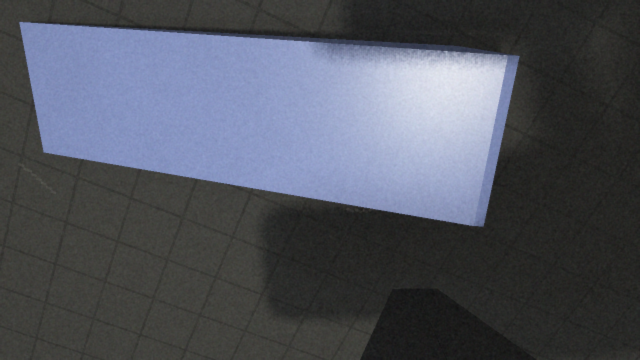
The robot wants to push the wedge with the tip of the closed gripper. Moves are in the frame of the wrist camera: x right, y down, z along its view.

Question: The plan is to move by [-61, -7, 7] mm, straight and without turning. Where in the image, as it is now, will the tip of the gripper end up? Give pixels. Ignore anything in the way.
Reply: [195, 265]

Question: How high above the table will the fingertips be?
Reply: 7 mm

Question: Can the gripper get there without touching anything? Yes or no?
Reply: Yes
